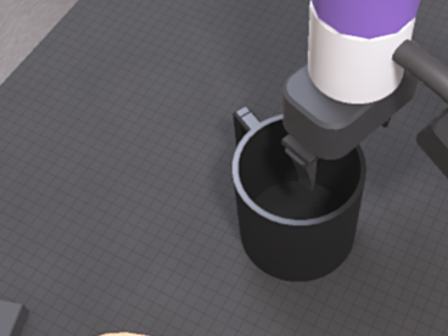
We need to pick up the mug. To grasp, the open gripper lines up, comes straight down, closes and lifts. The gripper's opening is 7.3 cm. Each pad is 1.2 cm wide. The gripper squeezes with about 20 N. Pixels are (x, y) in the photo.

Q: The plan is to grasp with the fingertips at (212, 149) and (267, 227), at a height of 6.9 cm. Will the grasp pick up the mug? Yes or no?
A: No
